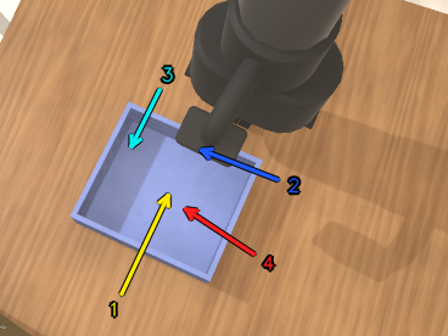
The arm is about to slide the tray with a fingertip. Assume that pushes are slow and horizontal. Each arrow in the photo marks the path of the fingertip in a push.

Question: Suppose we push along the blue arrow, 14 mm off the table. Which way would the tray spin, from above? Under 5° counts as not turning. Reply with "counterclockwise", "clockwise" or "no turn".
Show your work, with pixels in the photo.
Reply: The push goes from (277, 179) to (201, 150).
In the photo, it goes mostly left.
The center of mass is at (167, 194).
The push's line passes above the center of mass.
Pushing left, above the center of mass, turns it counterclockwise.
Answer: counterclockwise
